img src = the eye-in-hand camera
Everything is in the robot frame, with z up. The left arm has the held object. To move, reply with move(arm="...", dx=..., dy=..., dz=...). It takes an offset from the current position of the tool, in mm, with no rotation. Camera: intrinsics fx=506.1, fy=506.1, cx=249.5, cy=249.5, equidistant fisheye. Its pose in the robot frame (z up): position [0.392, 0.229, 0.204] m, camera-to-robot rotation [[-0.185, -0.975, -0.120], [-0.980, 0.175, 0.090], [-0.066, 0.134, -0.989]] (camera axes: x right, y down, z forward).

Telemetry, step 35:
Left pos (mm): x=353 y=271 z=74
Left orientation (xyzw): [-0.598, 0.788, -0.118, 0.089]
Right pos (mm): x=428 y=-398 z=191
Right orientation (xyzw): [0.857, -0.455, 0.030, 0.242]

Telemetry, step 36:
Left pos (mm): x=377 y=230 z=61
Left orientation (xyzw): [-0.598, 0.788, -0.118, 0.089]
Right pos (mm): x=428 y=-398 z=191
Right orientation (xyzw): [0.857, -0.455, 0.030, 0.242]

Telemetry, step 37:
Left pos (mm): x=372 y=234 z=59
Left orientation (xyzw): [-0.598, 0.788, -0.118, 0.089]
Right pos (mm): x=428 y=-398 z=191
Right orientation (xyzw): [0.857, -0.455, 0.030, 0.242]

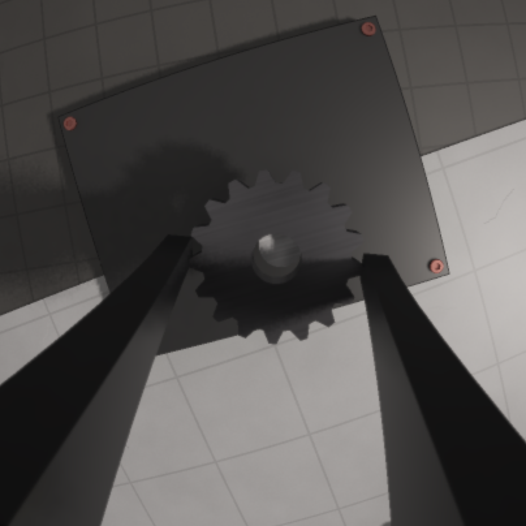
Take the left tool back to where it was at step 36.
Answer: move(arm="left", dx=5, dy=-4, dz=2)
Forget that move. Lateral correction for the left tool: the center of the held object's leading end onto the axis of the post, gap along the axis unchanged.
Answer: move(arm="left", dx=2, dy=-2, dz=0)
